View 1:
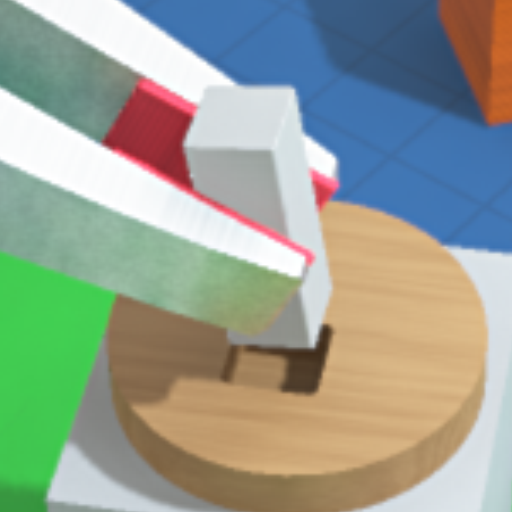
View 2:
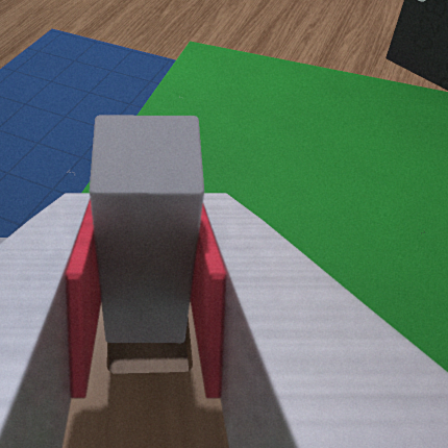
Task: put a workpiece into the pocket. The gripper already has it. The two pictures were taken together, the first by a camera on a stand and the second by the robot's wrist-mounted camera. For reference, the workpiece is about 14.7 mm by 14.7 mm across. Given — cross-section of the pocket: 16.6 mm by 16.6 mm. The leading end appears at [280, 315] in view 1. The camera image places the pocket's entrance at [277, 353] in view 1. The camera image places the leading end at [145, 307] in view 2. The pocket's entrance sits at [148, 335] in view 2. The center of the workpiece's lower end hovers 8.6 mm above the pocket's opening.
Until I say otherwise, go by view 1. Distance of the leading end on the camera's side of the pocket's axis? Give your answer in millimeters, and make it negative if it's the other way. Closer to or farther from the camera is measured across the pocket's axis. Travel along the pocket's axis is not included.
-1

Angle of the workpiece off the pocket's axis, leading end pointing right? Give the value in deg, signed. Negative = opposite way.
7.3

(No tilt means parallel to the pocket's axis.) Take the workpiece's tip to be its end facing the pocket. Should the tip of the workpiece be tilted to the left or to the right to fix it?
The tip should be tilted to the left.

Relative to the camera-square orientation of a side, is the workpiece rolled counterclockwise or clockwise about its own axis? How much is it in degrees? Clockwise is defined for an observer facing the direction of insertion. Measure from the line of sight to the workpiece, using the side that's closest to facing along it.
clockwise, 21.5 deg

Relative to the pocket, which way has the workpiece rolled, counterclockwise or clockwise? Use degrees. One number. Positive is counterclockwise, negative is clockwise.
-1.6

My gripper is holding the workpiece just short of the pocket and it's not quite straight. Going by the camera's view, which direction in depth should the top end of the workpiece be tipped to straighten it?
Toward the camera

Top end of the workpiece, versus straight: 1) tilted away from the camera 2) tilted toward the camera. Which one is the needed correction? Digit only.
2

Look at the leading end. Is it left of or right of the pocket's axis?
right

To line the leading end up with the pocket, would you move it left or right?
left

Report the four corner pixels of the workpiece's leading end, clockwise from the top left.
[248, 282], [332, 286], [313, 349], [227, 344]

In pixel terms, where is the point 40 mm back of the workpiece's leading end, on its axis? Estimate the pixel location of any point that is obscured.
[242, 131]

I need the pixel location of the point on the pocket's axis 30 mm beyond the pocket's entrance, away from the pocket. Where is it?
[273, 224]

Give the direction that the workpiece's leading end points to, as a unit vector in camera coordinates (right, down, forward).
[0.15, 0.71, 0.69]

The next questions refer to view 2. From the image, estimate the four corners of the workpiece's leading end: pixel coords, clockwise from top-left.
[108, 274], [182, 274], [185, 343], [105, 343]

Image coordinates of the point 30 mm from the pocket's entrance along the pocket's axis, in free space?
[149, 233]

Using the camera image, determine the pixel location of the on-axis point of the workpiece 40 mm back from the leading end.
[146, 167]

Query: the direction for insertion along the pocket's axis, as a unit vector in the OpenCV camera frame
[0.00, 0.72, 0.69]

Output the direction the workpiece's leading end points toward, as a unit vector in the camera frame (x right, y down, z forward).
[-0.01, 0.63, 0.78]

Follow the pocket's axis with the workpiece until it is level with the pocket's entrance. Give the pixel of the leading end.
[145, 333]

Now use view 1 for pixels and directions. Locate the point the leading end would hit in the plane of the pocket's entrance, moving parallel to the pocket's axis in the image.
[281, 351]
